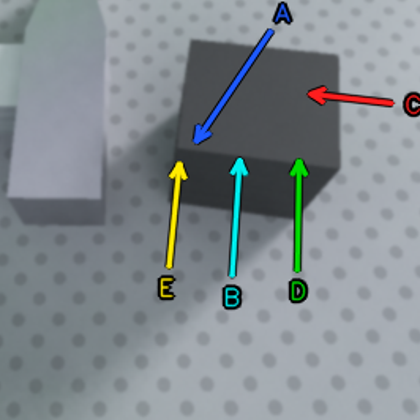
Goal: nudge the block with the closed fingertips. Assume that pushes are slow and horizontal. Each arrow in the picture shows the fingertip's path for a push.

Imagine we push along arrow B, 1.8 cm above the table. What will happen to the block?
It slides along with almost no turn.
